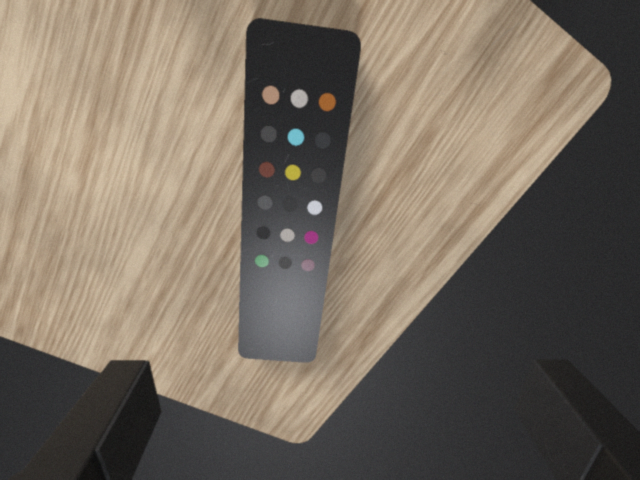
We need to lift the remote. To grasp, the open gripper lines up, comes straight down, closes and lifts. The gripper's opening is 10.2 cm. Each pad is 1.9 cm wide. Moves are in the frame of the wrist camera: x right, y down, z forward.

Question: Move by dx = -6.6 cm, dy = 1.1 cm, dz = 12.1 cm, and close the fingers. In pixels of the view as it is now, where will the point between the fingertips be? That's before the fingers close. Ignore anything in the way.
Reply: [223, 322]

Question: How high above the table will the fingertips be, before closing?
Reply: 0.2 cm

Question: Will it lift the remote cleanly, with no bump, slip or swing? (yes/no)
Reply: no
